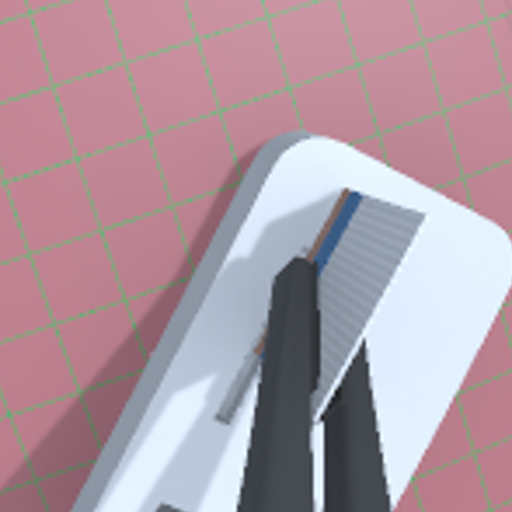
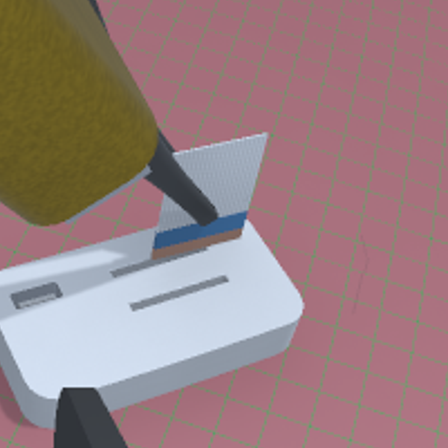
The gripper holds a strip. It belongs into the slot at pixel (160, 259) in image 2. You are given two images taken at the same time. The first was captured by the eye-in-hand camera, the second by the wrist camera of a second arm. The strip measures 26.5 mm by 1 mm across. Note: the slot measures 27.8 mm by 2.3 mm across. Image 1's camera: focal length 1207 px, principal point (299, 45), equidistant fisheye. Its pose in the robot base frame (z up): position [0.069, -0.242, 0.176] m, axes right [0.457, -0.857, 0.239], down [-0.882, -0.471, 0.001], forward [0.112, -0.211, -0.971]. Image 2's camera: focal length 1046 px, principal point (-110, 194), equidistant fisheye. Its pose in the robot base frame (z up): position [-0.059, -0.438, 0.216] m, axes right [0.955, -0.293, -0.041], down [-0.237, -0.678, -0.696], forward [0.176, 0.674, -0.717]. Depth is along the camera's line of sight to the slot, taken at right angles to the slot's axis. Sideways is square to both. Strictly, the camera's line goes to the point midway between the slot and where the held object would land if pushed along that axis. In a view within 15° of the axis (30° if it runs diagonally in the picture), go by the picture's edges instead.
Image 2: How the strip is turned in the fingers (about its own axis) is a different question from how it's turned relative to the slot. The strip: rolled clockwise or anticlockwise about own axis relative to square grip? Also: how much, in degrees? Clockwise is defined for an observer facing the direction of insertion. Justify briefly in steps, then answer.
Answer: Across its leading end, its midline runs from (151, 259) to (239, 236)
Square in the fingers, that would run from (151, 259) to (239, 236)
So it's rolled about 0°
Answer: 0°

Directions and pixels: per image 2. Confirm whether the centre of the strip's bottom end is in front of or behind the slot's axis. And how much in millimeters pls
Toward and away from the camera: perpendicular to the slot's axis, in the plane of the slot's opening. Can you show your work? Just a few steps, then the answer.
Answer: Image 2: leading end at (196, 247), slot at (160, 259)
Image 1: leading end at (302, 271), slot at (266, 337)
Let g be the gap along the axis, d the offset away from image 2's camera, and s the offset to the right in image 2
s ≈ 8.5 mm
In image 2 it looks 5.1 mm out along the axis: 0.67 g + 0.74 d - 0.02 s = 5.1
In image 1 it looks -3.6 mm out along the axis: 0.32 g - 0.91 d + 0.27 s = -3.6
Solving: g = 0.5 mm, d = 6.7 mm
Answer: Behind, 6.7 mm

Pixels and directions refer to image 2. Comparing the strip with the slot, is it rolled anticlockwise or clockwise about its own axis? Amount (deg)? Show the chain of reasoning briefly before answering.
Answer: Across its leading end, its midline runs from (151, 259) to (239, 236)
Matched to the slot, that would run from (152, 260) to (238, 235)
So it's rolled about 2° clockwise
Answer: Clockwise, 2°

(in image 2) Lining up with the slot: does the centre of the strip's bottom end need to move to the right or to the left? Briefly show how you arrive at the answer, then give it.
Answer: Leading end at (196, 247), slot at (160, 259)
Gap along the axis ≈ 0.4 mm
Pushed straight in, it lands at (196, 248)
Its miss has a component of 32.3 px to the right
Scale that way ≈ 3.82 px/mm
Offset = 32.3 / 3.82 = 8.5 mm
Answer: Left

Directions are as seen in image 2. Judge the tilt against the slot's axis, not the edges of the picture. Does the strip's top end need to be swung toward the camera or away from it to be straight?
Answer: The top end needs to be swung toward the camera.

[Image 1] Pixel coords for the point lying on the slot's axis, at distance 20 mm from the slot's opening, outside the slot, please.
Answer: (300, 374)

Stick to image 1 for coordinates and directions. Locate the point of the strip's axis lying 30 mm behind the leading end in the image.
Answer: (358, 309)

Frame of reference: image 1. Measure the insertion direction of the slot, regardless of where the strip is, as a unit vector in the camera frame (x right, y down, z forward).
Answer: [-0.24, 0.00, 0.97]

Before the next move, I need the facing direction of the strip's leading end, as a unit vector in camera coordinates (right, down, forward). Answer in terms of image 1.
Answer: [-0.22, 0.03, 0.98]

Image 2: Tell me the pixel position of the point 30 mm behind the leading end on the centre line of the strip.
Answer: (217, 161)

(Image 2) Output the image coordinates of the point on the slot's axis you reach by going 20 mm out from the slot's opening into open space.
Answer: (172, 205)

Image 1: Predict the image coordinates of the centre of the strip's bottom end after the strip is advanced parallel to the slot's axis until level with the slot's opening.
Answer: (301, 270)
